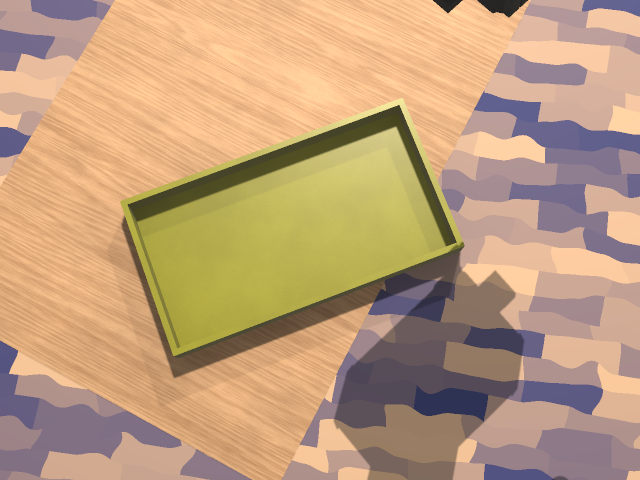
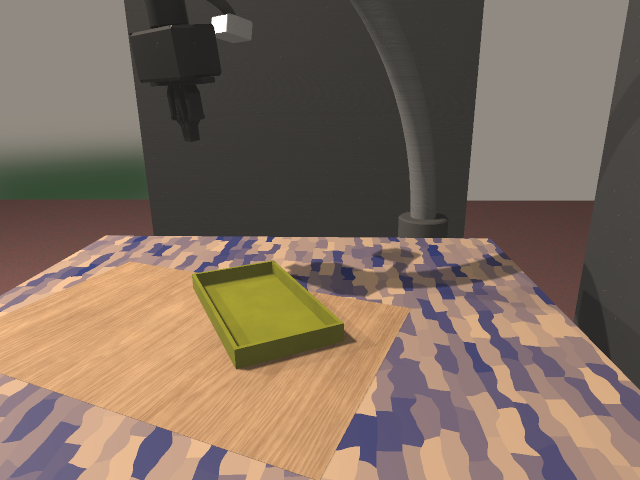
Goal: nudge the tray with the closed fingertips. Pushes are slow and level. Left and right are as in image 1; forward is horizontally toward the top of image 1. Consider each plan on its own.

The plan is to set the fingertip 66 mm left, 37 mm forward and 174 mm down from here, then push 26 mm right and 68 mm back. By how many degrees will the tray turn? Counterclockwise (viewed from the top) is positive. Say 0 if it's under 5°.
-18

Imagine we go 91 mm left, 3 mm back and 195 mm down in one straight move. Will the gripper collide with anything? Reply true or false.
true

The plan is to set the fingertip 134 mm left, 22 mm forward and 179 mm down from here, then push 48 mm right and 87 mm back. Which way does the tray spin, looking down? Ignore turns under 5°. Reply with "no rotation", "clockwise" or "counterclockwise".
clockwise

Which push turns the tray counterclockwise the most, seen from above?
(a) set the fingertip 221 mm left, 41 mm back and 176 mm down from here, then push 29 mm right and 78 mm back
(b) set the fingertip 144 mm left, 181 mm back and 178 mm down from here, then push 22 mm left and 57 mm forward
(a)

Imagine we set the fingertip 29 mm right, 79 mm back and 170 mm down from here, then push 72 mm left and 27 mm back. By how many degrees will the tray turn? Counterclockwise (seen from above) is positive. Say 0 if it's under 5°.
-13

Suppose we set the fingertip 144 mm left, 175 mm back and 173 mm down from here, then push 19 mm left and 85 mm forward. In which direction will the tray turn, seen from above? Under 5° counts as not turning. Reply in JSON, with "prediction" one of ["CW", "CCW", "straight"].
{"prediction": "CW"}
